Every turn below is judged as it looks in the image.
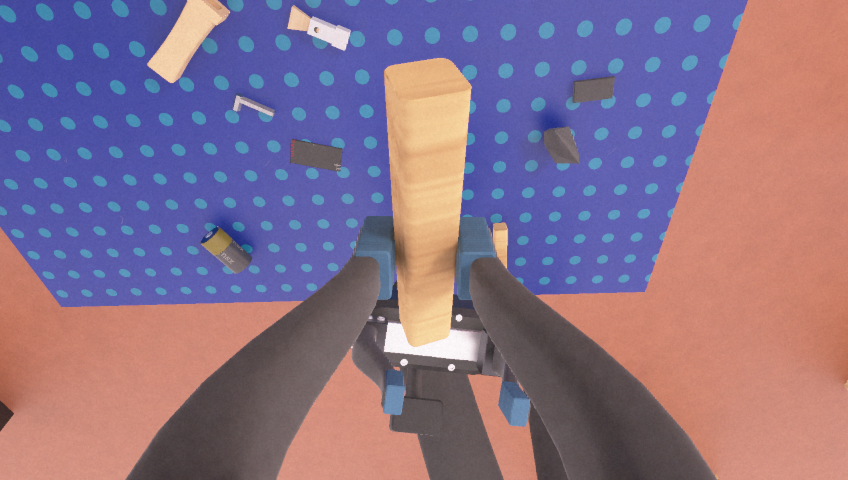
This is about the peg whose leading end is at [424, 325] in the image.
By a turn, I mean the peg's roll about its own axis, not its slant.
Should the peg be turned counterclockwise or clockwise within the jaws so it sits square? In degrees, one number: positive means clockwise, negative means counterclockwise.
19

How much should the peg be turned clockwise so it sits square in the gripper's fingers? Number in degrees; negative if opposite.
19
